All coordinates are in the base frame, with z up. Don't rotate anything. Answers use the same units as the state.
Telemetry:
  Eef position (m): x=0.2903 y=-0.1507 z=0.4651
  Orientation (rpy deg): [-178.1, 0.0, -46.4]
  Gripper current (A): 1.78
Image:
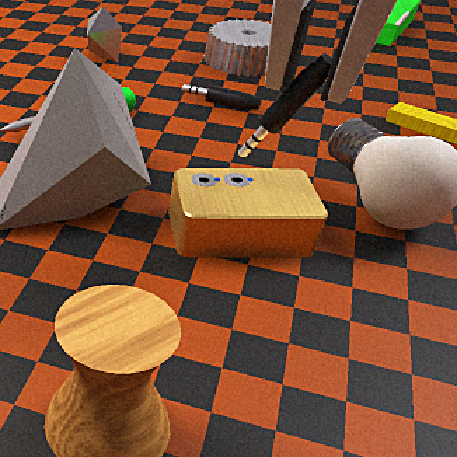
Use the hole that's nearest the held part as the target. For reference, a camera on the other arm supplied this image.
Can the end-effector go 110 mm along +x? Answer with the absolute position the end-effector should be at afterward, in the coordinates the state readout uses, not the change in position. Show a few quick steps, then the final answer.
Now at x=0.2903 y=-0.1507 z=0.4651
Move by x=0.1100 y=0.0000 z=0.0000
x: 0.2903 + 0.1100 = 0.4003
y: -0.1507 + 0.0000 = -0.1507
z: 0.4651 + 0.0000 = 0.4651
Answer: x=0.4003 y=-0.1507 z=0.4651
